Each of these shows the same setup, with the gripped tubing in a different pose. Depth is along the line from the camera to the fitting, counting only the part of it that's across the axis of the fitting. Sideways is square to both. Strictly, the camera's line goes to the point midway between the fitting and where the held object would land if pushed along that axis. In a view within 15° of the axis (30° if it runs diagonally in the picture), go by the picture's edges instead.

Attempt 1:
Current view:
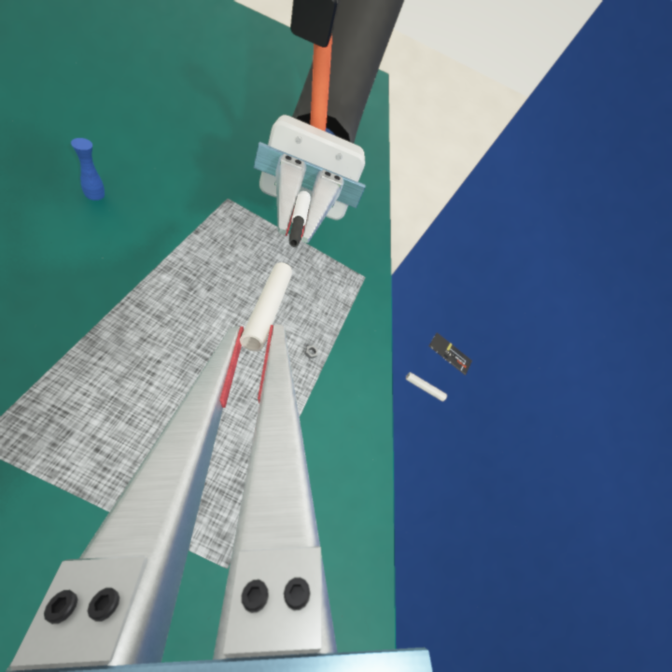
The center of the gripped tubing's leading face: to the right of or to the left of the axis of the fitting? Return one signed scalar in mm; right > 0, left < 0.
-2.3
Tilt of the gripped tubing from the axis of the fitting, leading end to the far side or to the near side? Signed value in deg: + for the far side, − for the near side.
-5
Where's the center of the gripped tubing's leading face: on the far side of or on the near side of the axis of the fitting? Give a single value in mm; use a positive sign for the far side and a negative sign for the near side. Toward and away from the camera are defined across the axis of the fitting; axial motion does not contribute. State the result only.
3.1
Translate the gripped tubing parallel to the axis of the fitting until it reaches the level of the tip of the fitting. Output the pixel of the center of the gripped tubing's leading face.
[288, 246]
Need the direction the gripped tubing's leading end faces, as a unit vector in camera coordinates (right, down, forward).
[0.14, -0.68, 0.72]

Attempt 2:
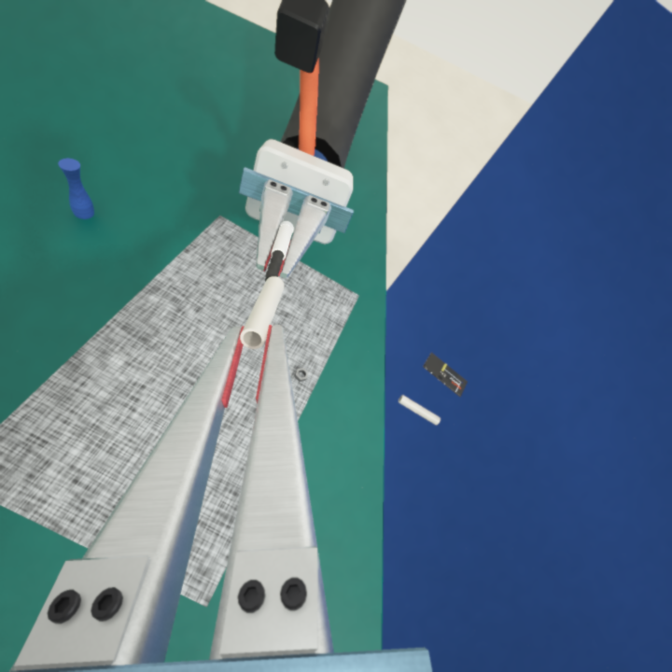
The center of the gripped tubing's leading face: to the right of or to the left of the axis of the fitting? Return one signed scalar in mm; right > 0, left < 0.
2.8
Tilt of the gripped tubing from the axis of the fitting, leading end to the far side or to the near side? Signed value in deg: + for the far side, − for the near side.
8
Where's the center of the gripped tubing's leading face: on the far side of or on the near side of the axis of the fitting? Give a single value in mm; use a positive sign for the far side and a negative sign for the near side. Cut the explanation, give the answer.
-2.0
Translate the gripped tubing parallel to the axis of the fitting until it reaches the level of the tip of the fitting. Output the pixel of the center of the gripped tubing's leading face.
[276, 279]
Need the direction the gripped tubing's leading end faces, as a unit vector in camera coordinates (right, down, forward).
[0.03, -0.52, 0.85]

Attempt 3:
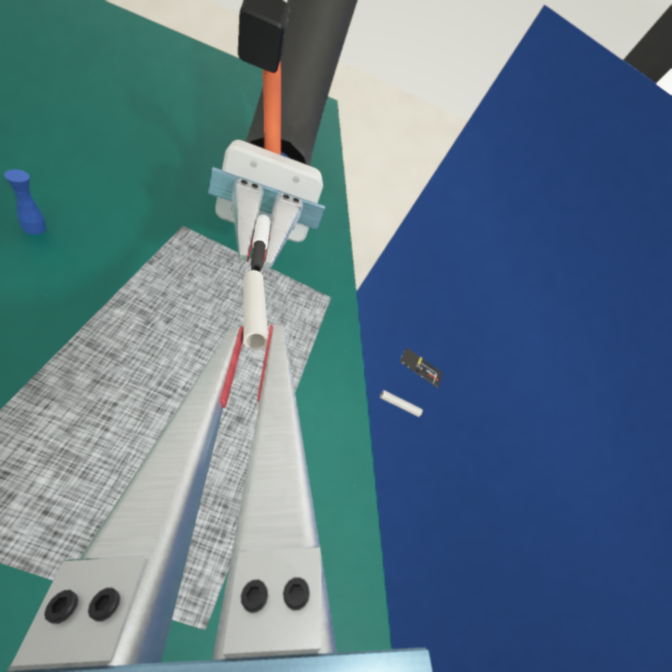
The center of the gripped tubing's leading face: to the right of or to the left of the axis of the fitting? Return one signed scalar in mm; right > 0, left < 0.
-0.6
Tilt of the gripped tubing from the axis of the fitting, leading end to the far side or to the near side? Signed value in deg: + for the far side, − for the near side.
2
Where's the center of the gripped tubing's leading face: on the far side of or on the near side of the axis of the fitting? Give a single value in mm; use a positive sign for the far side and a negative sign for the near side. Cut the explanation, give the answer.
1.9
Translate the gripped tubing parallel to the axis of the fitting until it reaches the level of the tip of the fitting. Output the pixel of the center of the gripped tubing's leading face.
[254, 271]
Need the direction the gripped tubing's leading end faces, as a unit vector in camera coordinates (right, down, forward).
[-0.20, -0.60, 0.78]

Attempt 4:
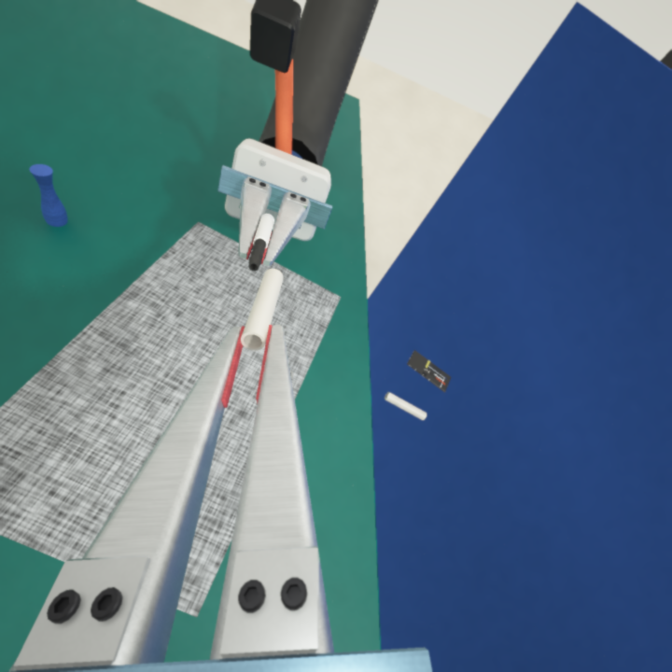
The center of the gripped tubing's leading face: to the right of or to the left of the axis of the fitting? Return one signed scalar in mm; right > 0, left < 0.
11.2
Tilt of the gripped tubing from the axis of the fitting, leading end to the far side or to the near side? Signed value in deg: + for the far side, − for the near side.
-2
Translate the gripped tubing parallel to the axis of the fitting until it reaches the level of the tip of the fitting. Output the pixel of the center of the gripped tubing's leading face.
[275, 266]
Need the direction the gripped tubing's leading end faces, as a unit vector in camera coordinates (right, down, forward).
[0.03, -0.62, 0.78]
